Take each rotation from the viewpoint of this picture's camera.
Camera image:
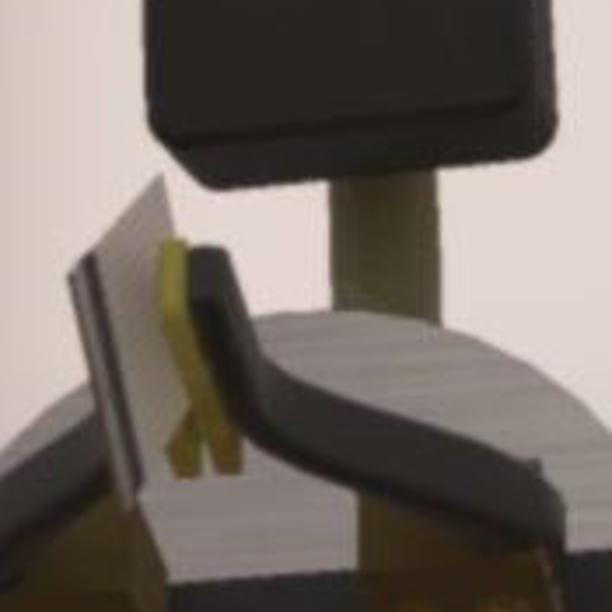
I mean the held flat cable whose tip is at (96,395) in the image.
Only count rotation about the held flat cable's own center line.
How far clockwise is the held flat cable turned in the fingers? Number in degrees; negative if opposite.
-5
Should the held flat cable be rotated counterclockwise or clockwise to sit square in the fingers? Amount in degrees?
Clockwise, 5 degrees
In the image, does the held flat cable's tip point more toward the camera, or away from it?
Toward
